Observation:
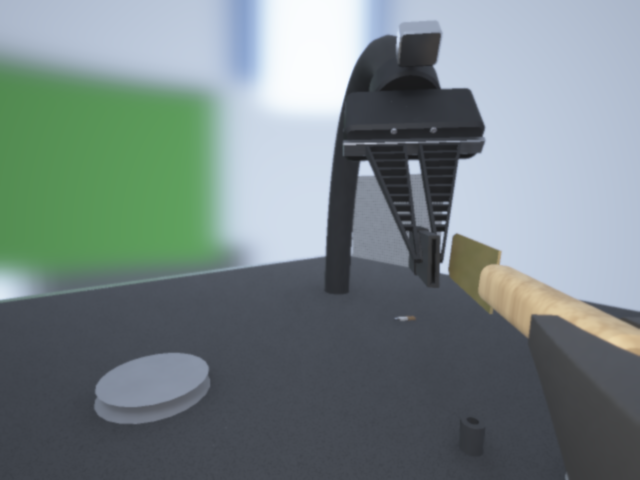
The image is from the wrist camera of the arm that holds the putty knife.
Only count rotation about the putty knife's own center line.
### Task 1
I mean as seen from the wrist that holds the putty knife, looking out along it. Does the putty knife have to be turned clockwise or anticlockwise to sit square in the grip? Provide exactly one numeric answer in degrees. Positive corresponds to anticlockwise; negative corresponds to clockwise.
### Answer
+5
